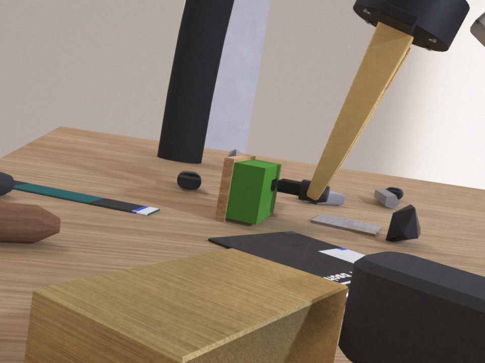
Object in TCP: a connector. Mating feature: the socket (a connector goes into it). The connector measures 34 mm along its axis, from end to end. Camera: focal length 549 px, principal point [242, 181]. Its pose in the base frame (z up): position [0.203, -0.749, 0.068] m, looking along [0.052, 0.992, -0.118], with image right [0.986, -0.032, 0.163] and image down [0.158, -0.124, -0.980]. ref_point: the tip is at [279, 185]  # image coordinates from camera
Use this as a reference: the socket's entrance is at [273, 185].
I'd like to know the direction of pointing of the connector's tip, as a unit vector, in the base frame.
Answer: [-0.96, 0.28, 0.00]

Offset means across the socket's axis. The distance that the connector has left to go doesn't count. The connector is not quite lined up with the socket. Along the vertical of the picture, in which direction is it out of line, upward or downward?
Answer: Upward
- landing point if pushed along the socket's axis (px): [276, 184]

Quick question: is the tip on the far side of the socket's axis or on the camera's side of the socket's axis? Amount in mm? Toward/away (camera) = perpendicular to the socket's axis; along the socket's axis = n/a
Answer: Unclear from this view: probably between 1 mm to the camera's side and 16 mm to the far side. A closer look or another angle would help.
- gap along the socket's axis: 3 mm
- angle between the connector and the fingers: 73 deg

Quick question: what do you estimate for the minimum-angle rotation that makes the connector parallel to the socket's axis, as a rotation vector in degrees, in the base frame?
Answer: [0, 0, 0]
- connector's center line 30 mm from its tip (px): [321, 193]
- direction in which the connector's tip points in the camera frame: [-0.95, -0.19, 0.23]
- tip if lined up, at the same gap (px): [277, 186]

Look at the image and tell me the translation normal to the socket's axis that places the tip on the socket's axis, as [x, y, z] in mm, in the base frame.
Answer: [-2.5, -8.4, -0.1]
